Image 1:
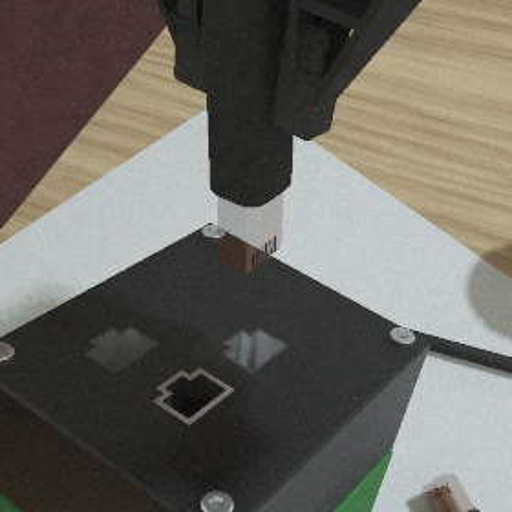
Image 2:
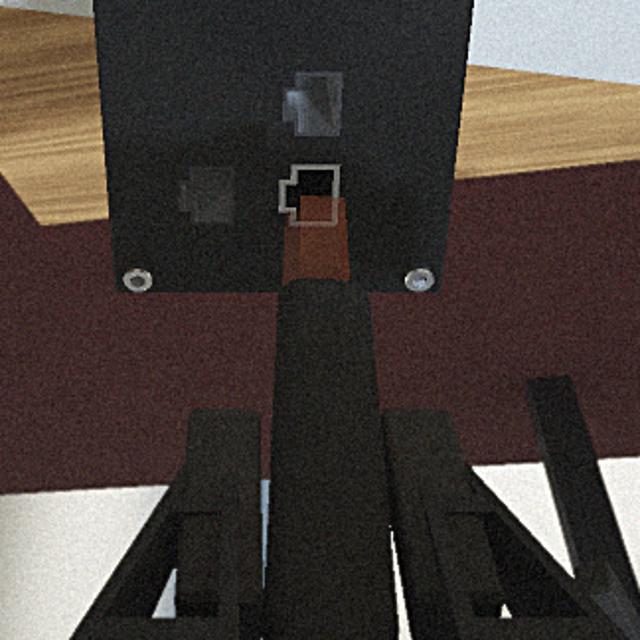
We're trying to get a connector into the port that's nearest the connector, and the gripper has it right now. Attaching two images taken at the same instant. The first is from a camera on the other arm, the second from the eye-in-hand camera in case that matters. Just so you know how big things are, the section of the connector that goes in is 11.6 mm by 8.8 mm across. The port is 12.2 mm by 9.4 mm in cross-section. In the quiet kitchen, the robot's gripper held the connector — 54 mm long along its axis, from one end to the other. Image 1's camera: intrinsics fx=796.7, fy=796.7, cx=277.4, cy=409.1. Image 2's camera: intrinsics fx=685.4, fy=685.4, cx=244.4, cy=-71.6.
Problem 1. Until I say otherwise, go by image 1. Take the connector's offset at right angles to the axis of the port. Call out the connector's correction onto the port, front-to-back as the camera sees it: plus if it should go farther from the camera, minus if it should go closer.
+2.8 mm

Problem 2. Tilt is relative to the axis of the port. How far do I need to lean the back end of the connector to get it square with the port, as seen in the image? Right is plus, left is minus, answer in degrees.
7°

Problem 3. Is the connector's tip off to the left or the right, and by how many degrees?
The right, 7°

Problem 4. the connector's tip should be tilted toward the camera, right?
yes

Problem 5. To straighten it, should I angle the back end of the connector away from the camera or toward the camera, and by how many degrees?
Away from the camera, 2 degrees

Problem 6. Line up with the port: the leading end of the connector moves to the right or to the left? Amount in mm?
4.1 mm right

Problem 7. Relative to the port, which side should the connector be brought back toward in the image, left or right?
Right
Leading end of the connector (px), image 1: (250, 255)
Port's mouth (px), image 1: (255, 349)
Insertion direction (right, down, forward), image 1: [-0.15, 0.71, 0.69]
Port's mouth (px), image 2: (318, 104)
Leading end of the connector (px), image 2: (321, 223)
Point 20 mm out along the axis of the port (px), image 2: (330, 173)
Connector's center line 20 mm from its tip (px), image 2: (323, 348)
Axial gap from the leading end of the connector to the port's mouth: 25.9 mm
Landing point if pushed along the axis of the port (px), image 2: (306, 125)
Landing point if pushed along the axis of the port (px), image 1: (235, 355)
